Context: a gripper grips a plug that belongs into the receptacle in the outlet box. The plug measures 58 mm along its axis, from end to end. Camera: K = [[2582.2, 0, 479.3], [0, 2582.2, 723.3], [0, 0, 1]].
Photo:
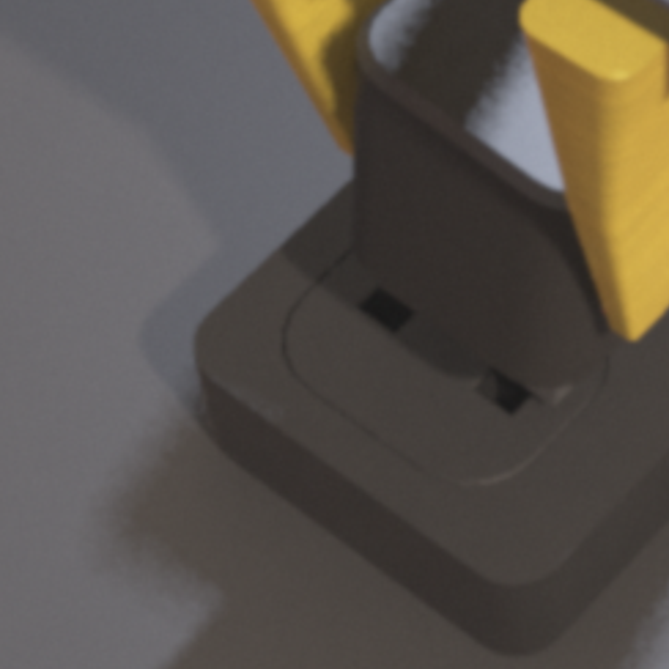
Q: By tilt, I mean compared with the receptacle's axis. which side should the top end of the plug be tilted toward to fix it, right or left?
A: left
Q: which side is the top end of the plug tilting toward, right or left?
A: right
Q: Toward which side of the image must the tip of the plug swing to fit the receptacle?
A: Right
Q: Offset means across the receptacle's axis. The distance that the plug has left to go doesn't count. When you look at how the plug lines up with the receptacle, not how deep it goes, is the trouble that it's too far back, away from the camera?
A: No
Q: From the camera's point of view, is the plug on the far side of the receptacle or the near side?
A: The near side
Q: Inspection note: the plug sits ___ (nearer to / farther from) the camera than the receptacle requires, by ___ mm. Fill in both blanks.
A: Nearer to, 1.9 mm
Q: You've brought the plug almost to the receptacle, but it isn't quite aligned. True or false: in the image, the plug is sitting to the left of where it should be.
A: False
